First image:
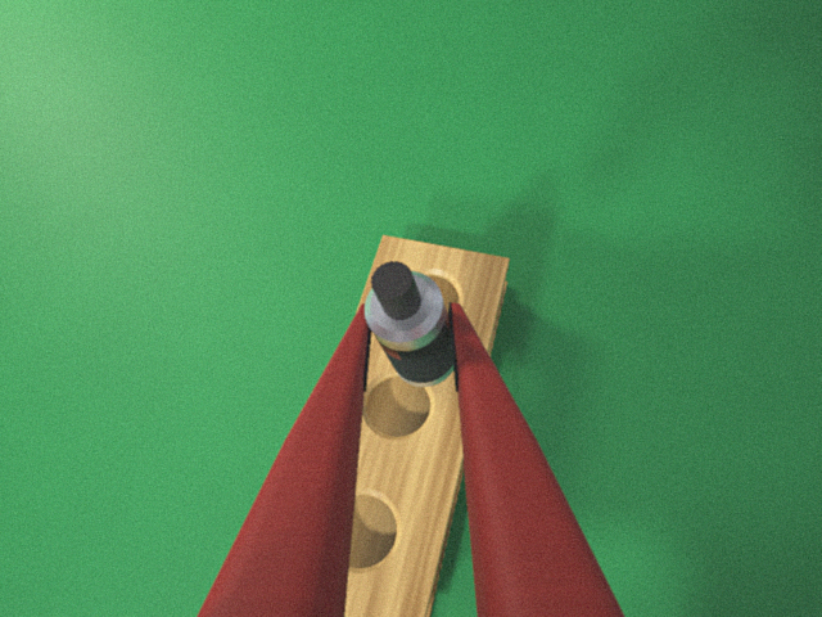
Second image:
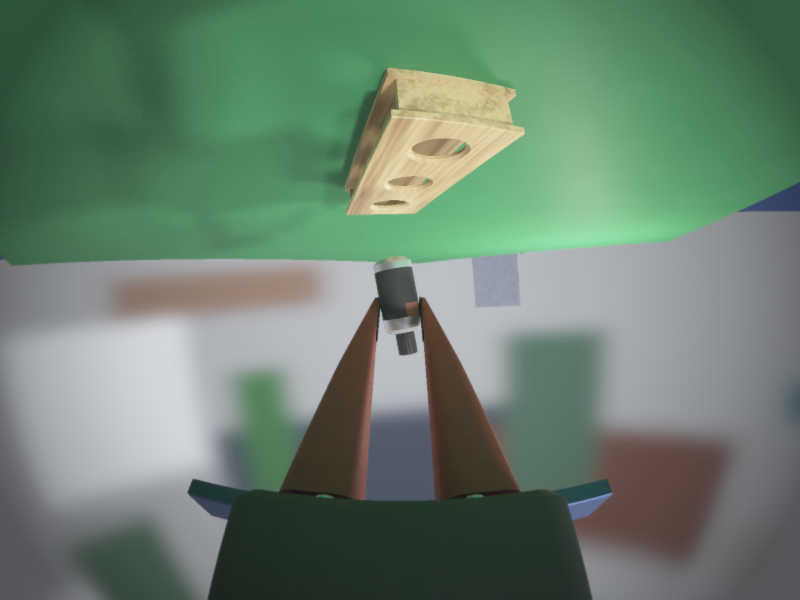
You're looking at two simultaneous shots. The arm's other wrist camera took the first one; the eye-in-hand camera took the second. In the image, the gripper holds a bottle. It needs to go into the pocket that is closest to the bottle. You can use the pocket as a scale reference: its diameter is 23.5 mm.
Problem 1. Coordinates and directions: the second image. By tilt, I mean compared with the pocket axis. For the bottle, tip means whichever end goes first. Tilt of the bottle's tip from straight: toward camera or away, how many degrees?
Away, 2°
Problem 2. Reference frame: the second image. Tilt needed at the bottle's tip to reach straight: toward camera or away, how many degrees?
Toward, 2°
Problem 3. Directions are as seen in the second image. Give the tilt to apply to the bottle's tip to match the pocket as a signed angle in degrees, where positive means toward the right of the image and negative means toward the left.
+6°
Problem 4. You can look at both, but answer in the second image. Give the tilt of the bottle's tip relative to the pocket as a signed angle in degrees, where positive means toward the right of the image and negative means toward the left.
-6°
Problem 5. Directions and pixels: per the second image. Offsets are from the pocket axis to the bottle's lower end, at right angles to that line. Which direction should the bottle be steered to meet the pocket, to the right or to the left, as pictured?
It should be steered to the right.
